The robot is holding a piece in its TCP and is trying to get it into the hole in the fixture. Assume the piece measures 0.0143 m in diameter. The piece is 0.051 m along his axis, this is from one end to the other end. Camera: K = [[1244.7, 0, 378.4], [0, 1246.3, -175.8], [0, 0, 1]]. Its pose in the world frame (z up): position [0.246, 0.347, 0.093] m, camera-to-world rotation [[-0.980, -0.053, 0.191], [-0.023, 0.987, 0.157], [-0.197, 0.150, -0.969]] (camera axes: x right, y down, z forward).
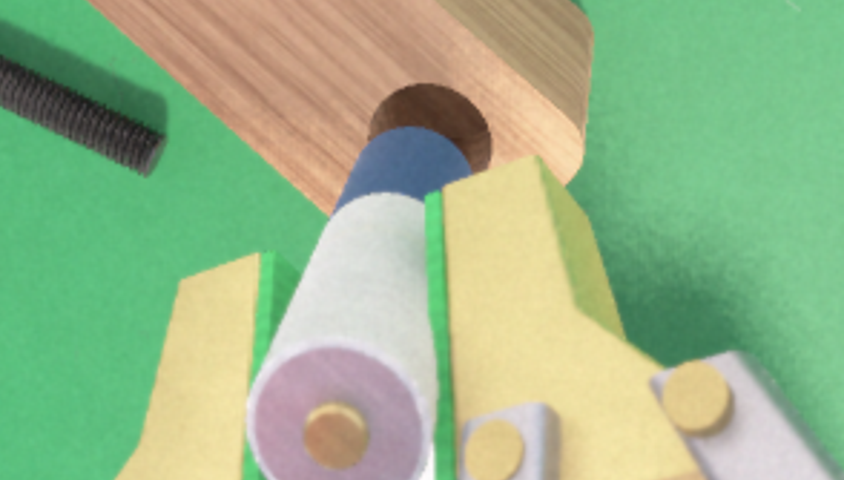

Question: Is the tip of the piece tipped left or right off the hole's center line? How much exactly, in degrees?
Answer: left, 2°

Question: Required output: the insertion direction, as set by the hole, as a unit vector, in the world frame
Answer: [0.00, 0.00, -1.00]

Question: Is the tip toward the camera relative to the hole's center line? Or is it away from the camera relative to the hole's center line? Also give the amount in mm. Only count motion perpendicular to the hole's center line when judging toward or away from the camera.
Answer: 0.0 mm

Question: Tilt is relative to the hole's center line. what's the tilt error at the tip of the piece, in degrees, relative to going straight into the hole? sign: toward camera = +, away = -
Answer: -5°

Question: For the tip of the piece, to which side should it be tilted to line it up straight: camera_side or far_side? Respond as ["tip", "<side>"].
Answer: ["tip", "camera_side"]

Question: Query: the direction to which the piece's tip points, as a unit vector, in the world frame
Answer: [0.06, 0.07, -1.00]

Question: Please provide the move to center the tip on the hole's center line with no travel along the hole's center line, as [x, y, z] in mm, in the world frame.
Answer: [0.0, 0.0, 0.0]

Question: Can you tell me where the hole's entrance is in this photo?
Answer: (429, 143)

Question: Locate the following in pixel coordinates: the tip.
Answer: (412, 186)

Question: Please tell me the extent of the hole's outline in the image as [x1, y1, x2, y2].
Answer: [368, 83, 492, 202]

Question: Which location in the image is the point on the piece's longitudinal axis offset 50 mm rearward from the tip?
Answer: (337, 430)

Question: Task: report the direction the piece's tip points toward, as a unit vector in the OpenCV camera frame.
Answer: [0.14, -0.08, 0.99]

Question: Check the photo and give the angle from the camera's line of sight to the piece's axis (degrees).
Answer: 22°

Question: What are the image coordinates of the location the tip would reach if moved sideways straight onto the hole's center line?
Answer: (412, 186)

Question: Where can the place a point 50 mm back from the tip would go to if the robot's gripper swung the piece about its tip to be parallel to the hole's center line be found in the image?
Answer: (300, 471)

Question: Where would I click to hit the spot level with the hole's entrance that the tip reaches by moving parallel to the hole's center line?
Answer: (429, 143)
